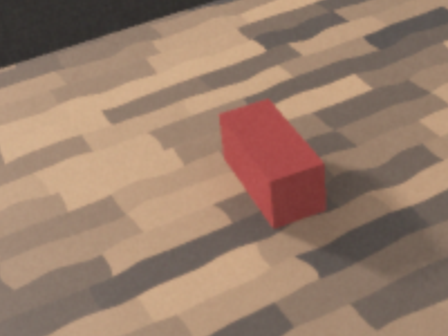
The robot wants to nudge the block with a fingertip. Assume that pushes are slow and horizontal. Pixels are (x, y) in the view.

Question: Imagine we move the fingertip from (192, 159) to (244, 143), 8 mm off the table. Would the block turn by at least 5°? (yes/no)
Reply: yes
